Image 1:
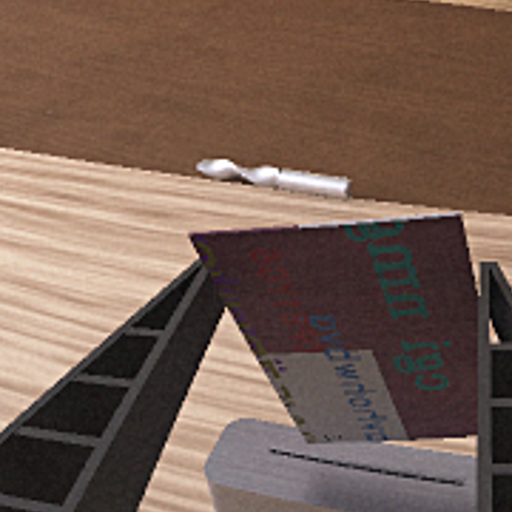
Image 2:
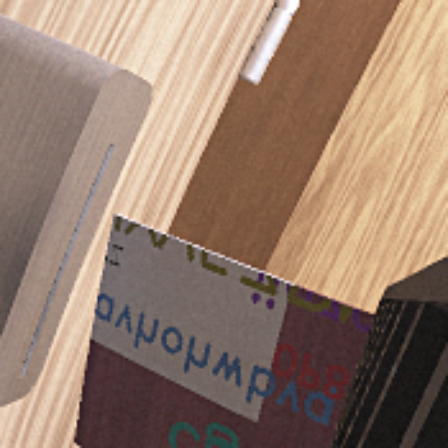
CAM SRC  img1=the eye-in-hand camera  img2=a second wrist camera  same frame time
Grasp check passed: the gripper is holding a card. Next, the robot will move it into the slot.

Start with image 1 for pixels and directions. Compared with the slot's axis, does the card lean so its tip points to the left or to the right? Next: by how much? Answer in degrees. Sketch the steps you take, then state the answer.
Tip at (405, 439)
50 mm back along its center line: (361, 334)
If it were straight, that would be at (402, 288)
The difference has a component of 42.5 px to the left
At about 4.46 px/mm, that's 42.5 / 4.46 = 9.5 mm
Its rear end leans asin(9.5 / 50) = 11° that way, so its tip points to the right
Answer: right, 11°

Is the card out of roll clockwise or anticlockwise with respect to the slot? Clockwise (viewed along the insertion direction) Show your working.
Across its tip, its midline runs from (312, 442) to (502, 433)
Matched to the slot, that would run from (315, 430) to (501, 446)
So it's rolled about 9° anticlockwise
Answer: anticlockwise

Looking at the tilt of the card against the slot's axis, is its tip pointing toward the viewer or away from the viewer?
away
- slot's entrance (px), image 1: (364, 467)
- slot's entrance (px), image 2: (63, 265)
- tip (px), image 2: (91, 333)
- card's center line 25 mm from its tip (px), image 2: (179, 379)
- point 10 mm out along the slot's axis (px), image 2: (101, 285)
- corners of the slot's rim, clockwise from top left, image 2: (108, 152), (111, 153), (25, 370), (22, 371)
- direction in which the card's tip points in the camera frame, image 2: [-0.89, -0.30, 0.34]
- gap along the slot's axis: 11.2 mm
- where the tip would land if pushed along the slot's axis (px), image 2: (50, 310)
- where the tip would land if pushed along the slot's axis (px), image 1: (406, 467)
